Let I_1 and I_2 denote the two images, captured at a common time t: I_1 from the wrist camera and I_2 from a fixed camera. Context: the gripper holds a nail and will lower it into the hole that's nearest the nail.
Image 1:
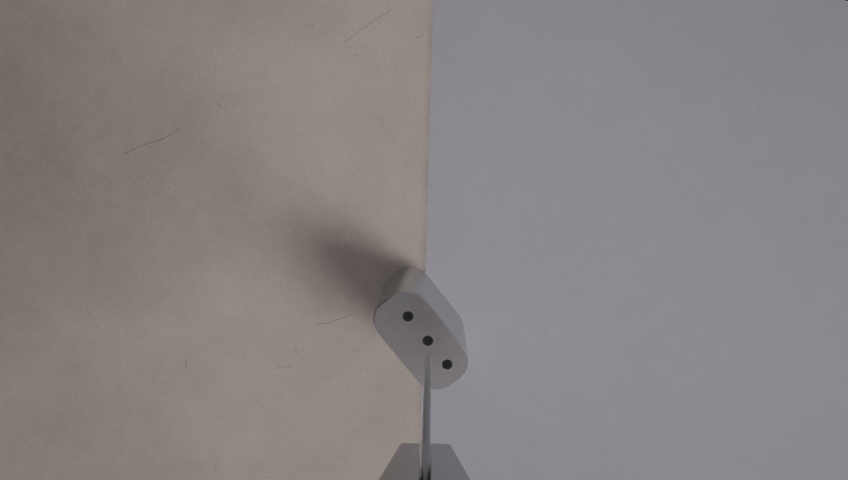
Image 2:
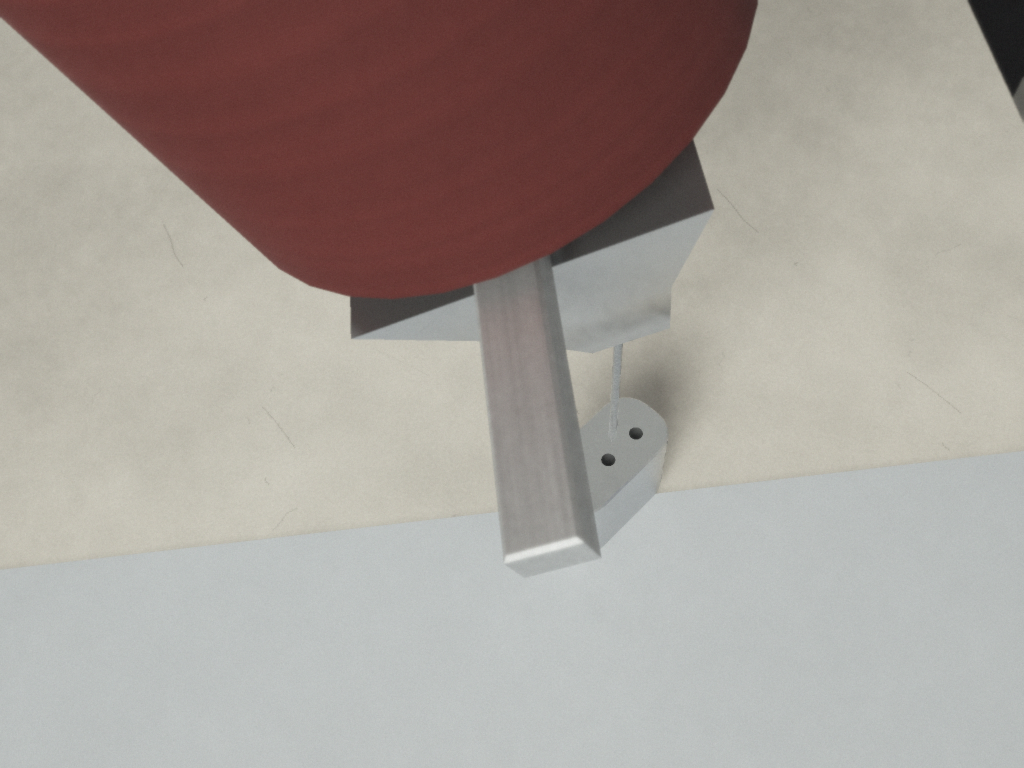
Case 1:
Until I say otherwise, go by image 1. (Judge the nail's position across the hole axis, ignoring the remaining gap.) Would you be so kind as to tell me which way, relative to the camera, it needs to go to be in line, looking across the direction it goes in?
Away from the camera

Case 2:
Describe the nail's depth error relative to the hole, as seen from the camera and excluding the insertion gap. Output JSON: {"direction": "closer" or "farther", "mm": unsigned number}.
{"direction": "closer", "mm": 1}

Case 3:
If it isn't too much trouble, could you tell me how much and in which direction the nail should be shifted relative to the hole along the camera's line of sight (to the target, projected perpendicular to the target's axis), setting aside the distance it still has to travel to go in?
1 mm away from the camera
